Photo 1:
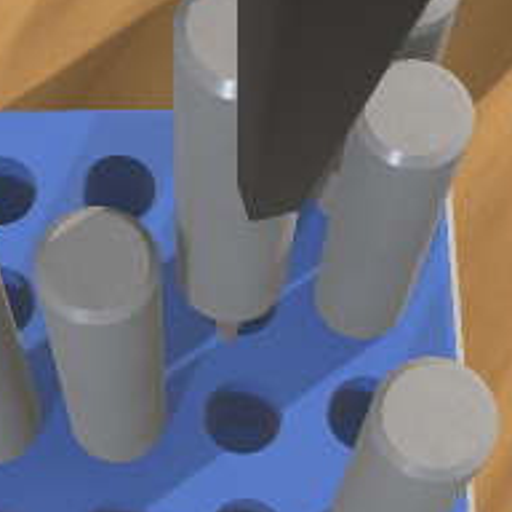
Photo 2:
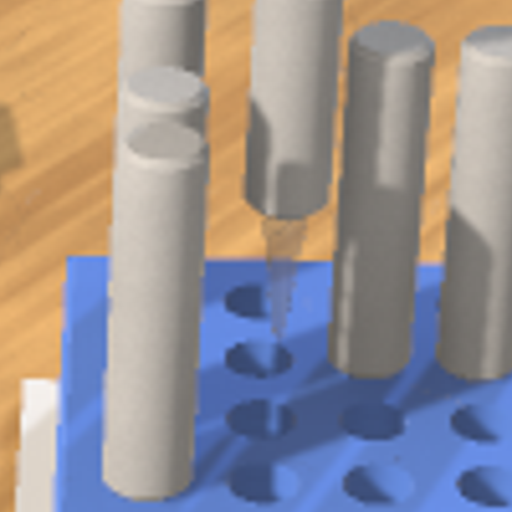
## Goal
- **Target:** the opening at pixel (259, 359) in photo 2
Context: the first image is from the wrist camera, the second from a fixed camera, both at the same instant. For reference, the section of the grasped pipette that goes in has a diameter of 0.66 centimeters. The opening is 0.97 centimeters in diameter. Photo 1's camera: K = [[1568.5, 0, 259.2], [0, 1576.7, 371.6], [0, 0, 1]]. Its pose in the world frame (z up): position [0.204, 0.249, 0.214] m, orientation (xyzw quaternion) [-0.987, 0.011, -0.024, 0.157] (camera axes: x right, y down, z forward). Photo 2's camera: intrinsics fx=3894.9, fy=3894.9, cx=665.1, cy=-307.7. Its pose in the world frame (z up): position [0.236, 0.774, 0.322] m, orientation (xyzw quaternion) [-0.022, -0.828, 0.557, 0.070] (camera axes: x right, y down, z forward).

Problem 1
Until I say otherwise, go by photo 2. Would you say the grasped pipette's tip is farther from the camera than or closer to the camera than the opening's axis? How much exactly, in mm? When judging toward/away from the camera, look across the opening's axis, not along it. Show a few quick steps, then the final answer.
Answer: Photo 2: leading end at (277, 336), opening at (259, 359)
Photo 1: leading end at (226, 339), opening at (243, 415)
Let g be the gap along the axis, d the offset away from photo 2's camera, and s the offset to the right in photo 2
s ≈ 2.4 mm
In photo 2 it looks 3.1 mm out along the axis: 0.85 g + 0.53 d = 3.1
In photo 1 it looks 8.8 mm out along the axis: 0.29 g - 0.95 d - 0.08 s = 8.8
Solving: g = 8.0 mm, d = -7.0 mm
Answer: 7.0 mm closer
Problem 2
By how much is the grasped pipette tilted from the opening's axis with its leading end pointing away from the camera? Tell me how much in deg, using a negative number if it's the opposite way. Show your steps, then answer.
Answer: Leading end at (277, 336)
50 mm back along its center line: (298, 10)
If it were straight, that would be at (298, 10)
The difference has a component of 0.0 px farther from the camera
At about 3.42 px/mm, that's 0.0 / 3.42 = 0.0 mm
Its back end leans asin(0.0 / 50) = 0° that way
Answer: 0
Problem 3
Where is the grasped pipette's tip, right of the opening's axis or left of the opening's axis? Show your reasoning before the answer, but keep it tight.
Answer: Leading end at (277, 336), opening at (259, 359)
Gap along the axis ≈ 8.1 mm
Pushed straight in, it lands at (274, 387)
Its miss has a component of 17.3 px right
Scale that way ≈ 7.24 px/mm
Offset = 17.3 / 7.24 = 2.4 mm
Answer: Right
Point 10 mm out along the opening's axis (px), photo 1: (245, 391)
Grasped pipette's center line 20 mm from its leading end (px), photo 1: (231, 277)
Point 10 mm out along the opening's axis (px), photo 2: (262, 297)
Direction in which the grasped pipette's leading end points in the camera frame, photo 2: [-0.09, 0.92, 0.37]
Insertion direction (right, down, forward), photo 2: [-0.09, 0.92, 0.37]
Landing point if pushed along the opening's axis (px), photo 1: (225, 360)
